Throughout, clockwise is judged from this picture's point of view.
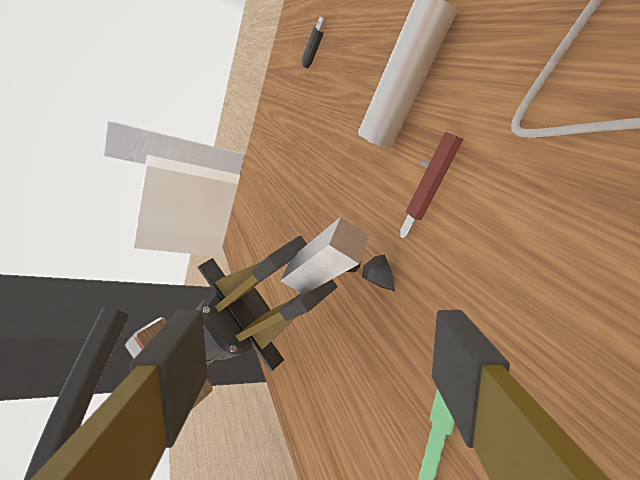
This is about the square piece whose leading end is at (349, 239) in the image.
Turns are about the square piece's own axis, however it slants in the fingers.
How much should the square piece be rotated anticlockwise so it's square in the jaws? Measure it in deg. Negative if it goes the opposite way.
-26

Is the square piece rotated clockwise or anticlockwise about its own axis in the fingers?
Anticlockwise
